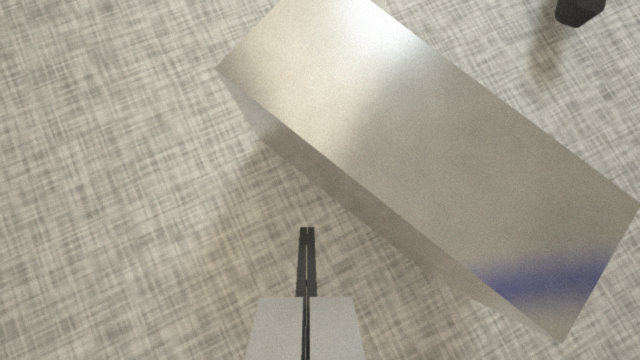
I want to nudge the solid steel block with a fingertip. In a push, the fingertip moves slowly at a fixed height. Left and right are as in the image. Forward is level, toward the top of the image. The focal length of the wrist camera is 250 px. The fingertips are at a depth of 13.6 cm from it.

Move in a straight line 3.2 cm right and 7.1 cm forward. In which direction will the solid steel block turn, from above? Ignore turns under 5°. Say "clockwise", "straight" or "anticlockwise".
clockwise

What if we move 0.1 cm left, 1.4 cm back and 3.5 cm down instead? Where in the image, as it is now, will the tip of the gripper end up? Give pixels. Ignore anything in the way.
(305, 257)
